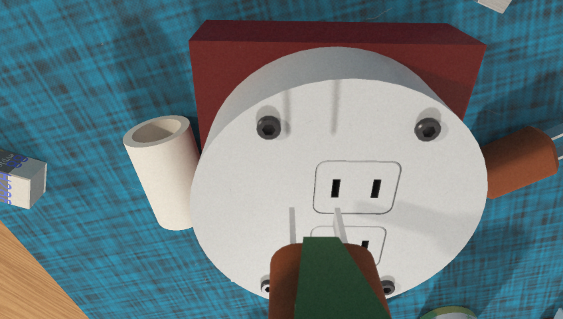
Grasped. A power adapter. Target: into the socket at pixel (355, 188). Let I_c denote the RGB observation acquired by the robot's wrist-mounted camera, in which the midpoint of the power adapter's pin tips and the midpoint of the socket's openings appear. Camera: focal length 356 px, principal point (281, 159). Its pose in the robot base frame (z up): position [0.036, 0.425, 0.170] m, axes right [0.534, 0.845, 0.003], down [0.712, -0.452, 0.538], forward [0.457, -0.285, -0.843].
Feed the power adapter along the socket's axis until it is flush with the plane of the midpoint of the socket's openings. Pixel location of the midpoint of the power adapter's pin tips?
(310, 188)

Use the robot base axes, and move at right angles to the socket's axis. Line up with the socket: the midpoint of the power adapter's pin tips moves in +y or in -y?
+y

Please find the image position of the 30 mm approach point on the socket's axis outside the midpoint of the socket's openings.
(377, 263)

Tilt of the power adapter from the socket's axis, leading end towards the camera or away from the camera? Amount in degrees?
Away, 2°

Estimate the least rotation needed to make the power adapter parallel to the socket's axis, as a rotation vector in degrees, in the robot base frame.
[1, 2, 0]

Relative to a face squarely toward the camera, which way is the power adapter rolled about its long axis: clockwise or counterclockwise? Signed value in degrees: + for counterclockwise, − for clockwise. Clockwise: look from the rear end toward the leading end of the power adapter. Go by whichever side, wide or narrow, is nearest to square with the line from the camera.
-9

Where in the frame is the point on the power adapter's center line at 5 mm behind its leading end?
(315, 227)

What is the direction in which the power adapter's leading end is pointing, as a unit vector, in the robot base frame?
[0.03, -0.02, -1.00]

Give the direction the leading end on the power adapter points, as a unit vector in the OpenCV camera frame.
[0.00, -0.51, 0.86]

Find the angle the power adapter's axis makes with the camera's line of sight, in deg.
40°

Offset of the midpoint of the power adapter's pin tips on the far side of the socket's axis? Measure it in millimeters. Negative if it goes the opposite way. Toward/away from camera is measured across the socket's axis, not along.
-3.6

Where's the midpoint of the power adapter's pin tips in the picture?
(313, 215)

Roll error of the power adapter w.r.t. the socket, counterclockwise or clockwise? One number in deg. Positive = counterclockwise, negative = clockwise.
0

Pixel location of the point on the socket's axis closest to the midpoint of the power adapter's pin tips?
(363, 216)

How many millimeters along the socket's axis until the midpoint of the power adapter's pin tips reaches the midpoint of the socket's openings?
12.8 mm
